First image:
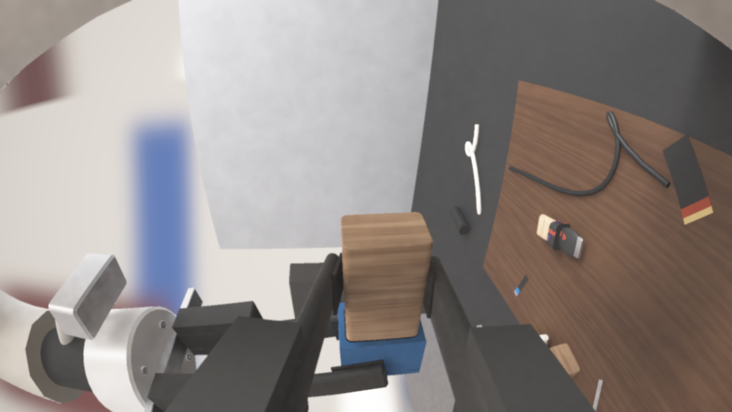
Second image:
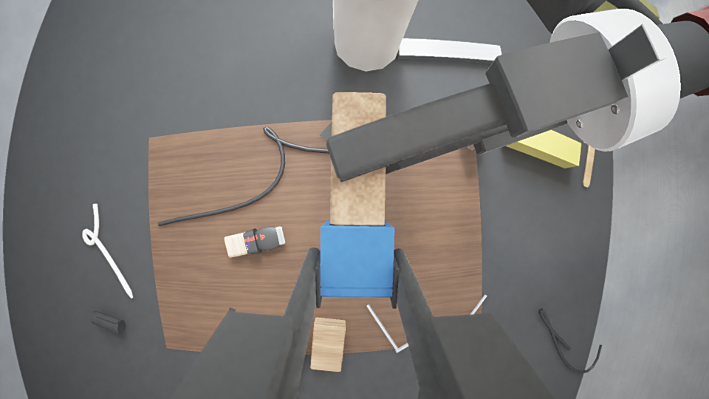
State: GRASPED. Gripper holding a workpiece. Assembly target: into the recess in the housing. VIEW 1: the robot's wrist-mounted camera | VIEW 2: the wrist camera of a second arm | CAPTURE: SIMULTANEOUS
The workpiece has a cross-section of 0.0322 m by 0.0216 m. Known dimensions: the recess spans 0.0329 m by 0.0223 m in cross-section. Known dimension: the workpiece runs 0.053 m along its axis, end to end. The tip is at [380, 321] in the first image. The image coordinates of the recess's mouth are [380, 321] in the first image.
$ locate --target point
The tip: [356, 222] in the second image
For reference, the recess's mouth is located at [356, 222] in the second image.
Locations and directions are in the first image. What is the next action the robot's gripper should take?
It's lined up and straight, so slide it straight in.
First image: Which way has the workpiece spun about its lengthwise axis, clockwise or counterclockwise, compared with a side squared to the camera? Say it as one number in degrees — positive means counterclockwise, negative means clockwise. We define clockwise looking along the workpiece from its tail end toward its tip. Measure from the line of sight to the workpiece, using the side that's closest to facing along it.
9.2
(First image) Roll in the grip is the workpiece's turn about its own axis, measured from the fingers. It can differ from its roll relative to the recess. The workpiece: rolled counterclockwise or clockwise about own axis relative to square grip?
Counterclockwise
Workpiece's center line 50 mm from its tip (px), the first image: [384, 234]
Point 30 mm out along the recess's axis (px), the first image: [382, 274]
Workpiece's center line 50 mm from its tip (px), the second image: [358, 109]
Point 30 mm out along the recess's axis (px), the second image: [357, 153]
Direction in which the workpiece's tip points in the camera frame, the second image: [-0.02, 1.00, 0.00]
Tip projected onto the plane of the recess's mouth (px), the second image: [356, 222]
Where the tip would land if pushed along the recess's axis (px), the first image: [380, 321]
